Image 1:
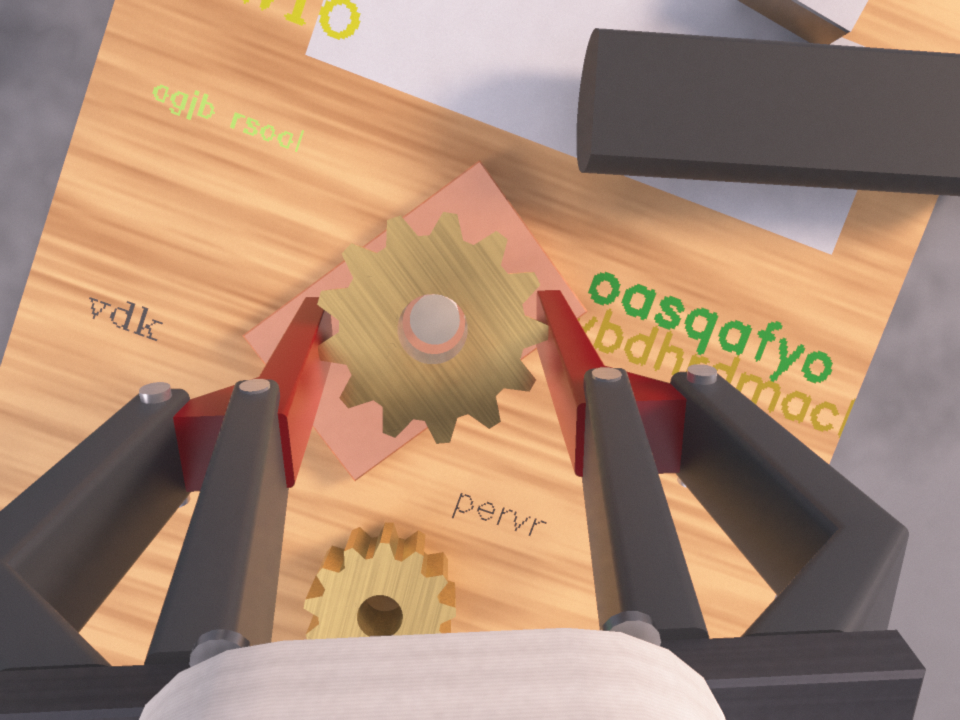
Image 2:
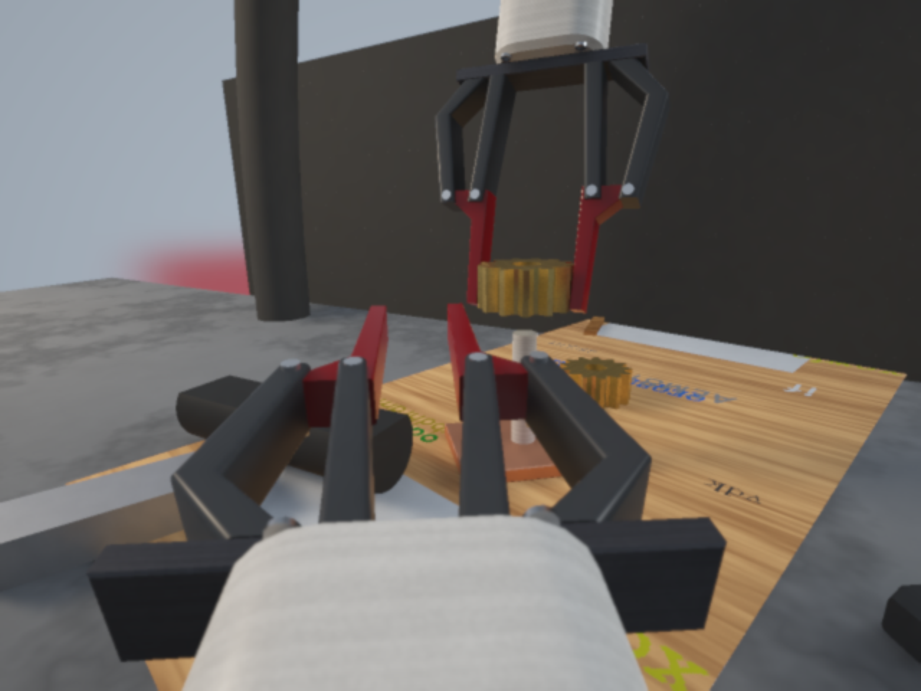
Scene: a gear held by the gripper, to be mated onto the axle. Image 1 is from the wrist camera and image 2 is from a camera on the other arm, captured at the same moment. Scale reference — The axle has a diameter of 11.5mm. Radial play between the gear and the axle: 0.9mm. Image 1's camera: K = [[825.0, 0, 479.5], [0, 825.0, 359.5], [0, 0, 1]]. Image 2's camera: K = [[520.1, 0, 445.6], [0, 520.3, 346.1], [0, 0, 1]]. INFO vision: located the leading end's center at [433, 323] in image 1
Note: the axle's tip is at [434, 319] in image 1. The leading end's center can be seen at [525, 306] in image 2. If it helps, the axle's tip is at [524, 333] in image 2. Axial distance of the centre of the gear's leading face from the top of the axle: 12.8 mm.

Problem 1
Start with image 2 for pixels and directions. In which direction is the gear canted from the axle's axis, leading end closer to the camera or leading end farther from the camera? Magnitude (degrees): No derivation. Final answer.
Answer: 0°
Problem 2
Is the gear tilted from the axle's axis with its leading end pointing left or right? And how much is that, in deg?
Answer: 0°
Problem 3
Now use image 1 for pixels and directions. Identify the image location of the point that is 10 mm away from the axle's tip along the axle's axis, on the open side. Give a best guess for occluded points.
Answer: [434, 322]
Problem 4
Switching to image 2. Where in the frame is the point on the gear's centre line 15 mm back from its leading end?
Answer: [525, 274]
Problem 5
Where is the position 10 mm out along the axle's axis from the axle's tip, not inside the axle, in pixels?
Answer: [525, 312]
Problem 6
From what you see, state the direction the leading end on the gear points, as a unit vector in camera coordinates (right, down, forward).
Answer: [0.03, 0.96, 0.27]
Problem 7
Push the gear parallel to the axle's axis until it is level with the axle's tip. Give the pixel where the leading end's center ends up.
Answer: [524, 333]
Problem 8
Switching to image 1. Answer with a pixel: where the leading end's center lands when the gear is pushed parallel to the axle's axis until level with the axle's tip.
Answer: [434, 319]
